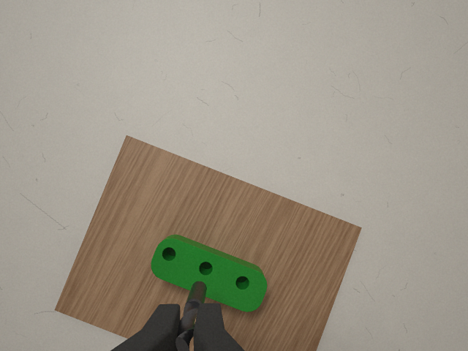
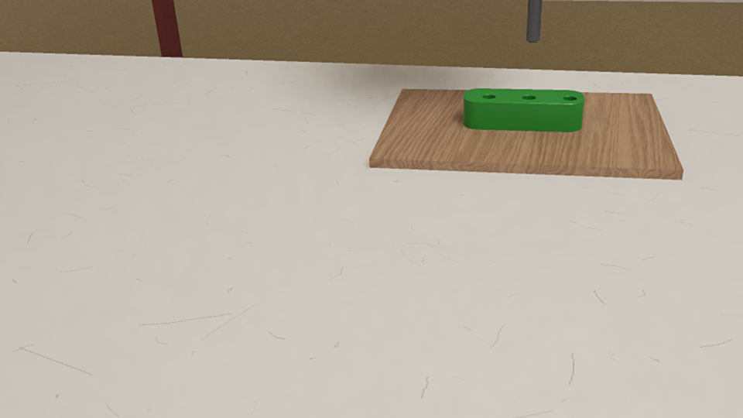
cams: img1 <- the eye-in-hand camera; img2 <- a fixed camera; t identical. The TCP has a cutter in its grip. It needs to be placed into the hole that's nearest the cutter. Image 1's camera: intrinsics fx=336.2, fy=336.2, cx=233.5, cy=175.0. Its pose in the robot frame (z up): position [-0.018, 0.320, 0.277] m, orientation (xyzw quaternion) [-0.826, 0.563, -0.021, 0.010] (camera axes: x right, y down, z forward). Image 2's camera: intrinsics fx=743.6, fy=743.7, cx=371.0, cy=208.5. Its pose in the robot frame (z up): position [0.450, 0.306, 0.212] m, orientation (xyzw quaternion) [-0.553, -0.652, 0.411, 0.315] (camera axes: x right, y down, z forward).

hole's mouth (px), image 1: (205, 268)
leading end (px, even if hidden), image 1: (199, 288)
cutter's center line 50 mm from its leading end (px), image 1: (190, 320)
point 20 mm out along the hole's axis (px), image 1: (203, 275)
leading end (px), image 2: (532, 41)
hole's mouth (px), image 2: (528, 97)
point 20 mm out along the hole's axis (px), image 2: (530, 70)
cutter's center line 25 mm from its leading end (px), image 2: (534, 5)
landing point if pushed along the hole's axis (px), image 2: (529, 96)
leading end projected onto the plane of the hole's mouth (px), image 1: (203, 272)

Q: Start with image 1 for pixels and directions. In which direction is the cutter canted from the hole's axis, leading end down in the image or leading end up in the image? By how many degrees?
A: 0°
